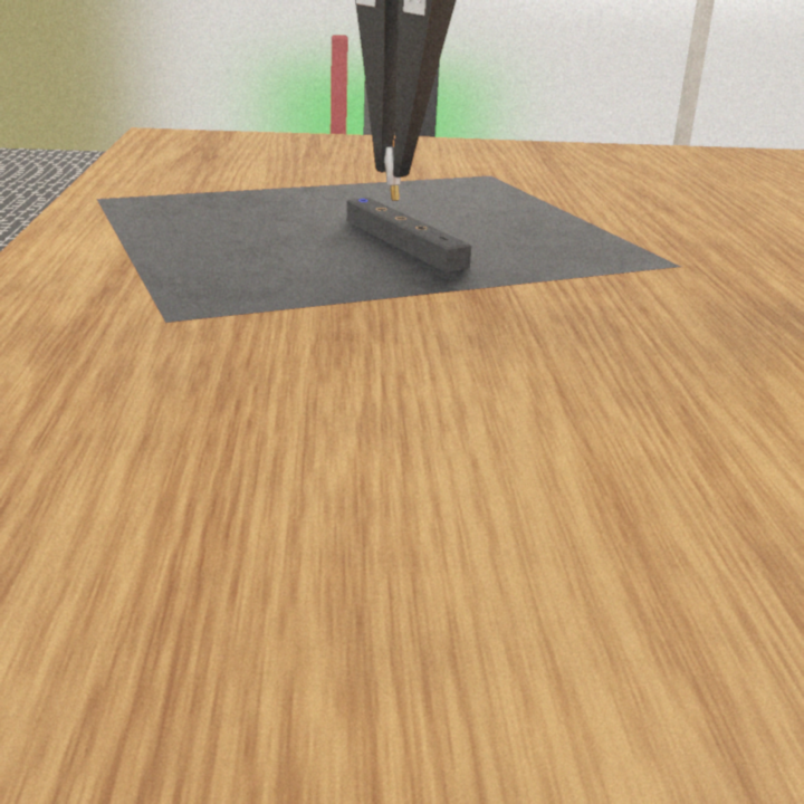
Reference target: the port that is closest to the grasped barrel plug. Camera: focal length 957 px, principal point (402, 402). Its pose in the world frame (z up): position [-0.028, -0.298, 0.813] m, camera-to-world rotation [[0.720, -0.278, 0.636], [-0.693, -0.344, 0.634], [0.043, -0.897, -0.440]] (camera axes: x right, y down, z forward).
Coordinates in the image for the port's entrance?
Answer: (400, 218)
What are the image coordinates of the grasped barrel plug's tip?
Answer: (395, 200)
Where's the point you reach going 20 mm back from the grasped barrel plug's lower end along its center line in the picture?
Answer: (392, 170)
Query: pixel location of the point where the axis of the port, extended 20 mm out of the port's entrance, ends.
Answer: (402, 188)
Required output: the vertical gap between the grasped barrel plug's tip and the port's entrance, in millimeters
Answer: 11
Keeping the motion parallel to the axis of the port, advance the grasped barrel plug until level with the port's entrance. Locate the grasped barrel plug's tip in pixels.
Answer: (394, 216)
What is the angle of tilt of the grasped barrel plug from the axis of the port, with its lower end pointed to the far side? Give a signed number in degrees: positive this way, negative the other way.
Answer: -7
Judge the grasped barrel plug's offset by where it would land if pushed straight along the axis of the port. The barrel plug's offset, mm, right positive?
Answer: -4 mm
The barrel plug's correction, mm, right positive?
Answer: 4 mm
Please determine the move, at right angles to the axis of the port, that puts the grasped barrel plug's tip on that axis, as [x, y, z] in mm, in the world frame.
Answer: [0.0, -5.9, 0.0]
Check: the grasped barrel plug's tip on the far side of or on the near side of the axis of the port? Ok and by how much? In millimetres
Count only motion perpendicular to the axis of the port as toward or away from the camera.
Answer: Can't tell exactly from this view: probably between 1 mm to the far side and 13 mm to the far side. A closer look or another angle would help.
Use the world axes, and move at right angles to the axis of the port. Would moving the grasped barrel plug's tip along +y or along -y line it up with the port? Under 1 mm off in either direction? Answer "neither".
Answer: -y
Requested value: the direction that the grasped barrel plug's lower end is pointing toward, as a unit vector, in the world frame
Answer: [0.01, -0.17, -0.98]
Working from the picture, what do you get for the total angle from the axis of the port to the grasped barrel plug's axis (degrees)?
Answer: 10
